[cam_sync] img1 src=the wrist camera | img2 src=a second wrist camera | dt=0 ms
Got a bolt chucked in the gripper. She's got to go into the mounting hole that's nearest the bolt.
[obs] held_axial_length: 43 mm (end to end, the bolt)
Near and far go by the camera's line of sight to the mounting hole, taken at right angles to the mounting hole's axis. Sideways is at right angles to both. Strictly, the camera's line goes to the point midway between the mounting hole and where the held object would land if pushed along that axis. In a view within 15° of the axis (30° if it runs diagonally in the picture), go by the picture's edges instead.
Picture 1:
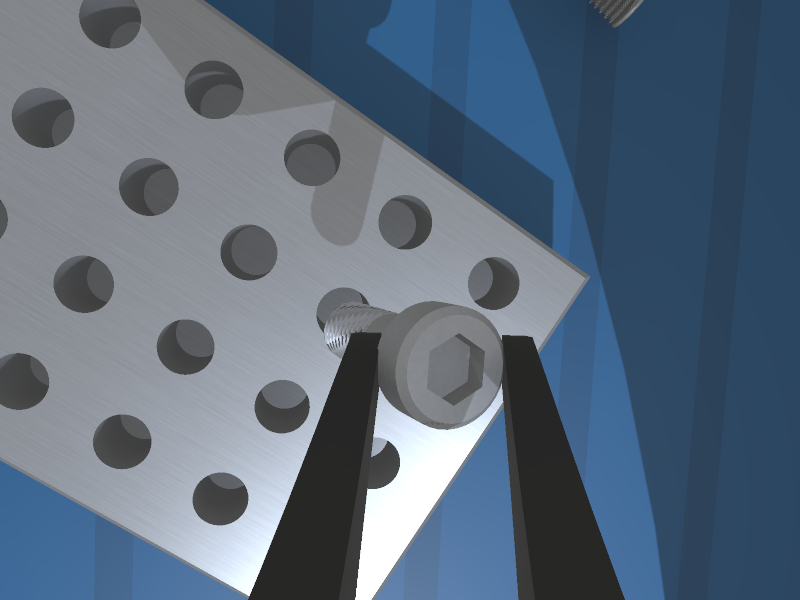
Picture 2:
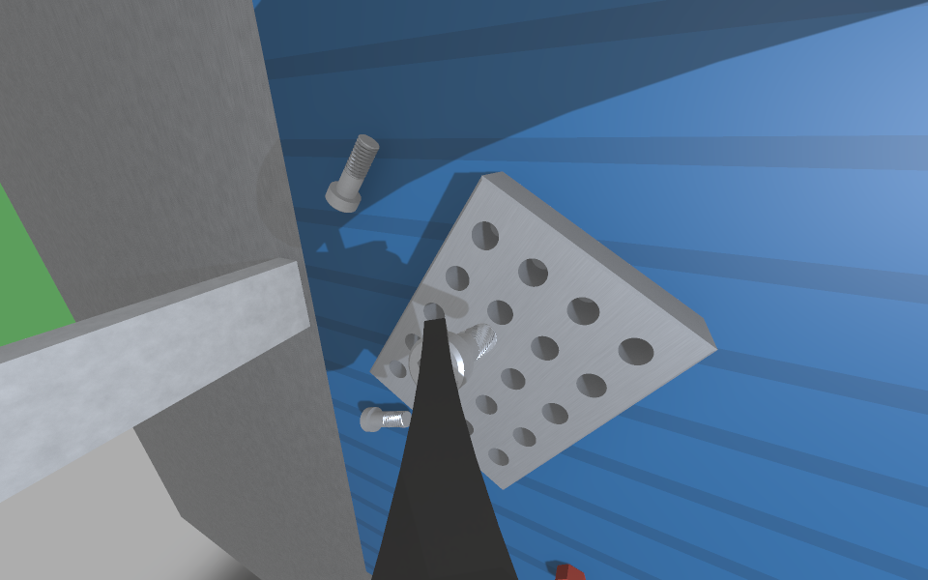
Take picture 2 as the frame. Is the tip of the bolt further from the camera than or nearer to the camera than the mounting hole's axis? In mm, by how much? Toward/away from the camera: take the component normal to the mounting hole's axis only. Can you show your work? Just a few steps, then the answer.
Tip at [483, 337], mounting hole at [500, 312]
Gap along the axis ≈ 23.2 mm
Pushed straight in, it lands at [501, 313]
Its miss has a component of 0.7 px nearer to the camera
Scale that way ≈ 1.8 px/mm
Offset = 0.7 / 1.8 = 0.4 mm
=> 0.4 mm nearer

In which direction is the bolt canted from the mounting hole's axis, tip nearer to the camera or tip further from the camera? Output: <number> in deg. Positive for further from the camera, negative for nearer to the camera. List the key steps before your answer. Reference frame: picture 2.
Tip at [483, 337]
30 mm back along its center line: [452, 356]
If it were straight, that would be at [450, 380]
The difference has a component of 17.1 px nearer to the camera
At about 2.19 px/mm, that's 17.1 / 2.19 = 7.8 mm
Its tail end leans asin(7.8 / 30) = 15° that way, so its tip points further from the camera
=> 15
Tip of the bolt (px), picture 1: [350, 330]
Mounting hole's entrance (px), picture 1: [343, 314]
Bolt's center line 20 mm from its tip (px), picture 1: [391, 345]
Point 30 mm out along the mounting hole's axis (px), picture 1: [352, 331]
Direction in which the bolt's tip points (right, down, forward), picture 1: [-0.43, -0.09, 0.90]
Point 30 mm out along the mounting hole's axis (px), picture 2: [475, 345]
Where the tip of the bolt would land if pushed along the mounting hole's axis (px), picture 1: [343, 317]
